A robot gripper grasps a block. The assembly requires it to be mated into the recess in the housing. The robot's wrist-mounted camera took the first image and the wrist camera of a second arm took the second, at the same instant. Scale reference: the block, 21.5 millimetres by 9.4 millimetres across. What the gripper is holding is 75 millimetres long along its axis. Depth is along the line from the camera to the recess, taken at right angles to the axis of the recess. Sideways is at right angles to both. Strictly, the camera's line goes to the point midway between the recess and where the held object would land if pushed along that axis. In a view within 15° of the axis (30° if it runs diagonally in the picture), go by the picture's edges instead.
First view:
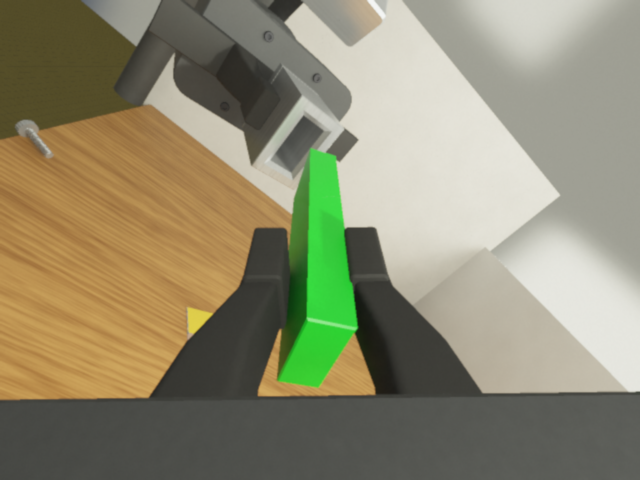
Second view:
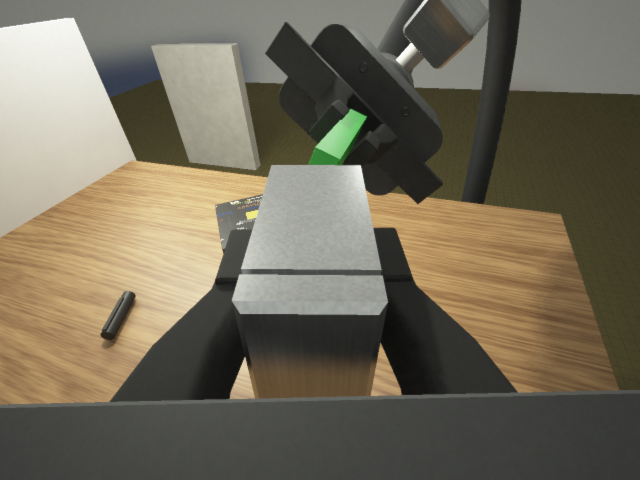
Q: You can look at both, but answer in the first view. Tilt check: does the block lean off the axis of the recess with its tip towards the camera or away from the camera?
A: Away
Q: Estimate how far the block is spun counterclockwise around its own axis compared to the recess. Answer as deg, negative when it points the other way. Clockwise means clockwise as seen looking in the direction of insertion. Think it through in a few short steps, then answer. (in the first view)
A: Across its tip, its midline runs from [301, 174] to [325, 181]
Matched to the recess, that would run from [303, 170] to [323, 185]
So it's rolled about 21° counterclockwise
Final answer: 21
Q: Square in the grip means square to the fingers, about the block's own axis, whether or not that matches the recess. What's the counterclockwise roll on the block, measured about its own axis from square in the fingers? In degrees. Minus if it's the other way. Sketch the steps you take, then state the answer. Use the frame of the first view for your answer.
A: Across its tip, its midline runs from [301, 174] to [325, 181]
Square in the fingers, that would run from [301, 177] to [326, 177]
So it's rolled about 19° clockwise
Final answer: -19
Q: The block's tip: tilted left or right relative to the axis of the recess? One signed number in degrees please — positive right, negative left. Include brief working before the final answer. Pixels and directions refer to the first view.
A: Tip at [313, 177]
50 mm back along its center line: [313, 270]
If it were straight, that would be at [360, 275]
The difference has a component of 39.3 px left
At about 3.89 px/mm, that's 39.3 / 3.89 = 10.1 mm
Its back end leans asin(10.1 / 50) = 12° that way, so its tip points right
Final answer: 12
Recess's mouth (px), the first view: [297, 147]
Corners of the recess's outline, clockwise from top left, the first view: [304, 116], [325, 132], [291, 175], [270, 162]
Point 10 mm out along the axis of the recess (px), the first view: [303, 158]
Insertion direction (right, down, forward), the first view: [-0.26, -0.64, 0.72]
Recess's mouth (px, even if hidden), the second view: [316, 220]
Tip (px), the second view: [316, 180]
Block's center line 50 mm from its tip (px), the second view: [341, 143]
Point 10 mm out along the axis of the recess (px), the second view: [317, 202]
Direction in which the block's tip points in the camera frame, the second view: [-0.24, 0.50, -0.83]
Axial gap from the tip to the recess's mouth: 25.0 mm
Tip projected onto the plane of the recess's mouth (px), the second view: [314, 219]
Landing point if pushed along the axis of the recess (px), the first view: [299, 147]
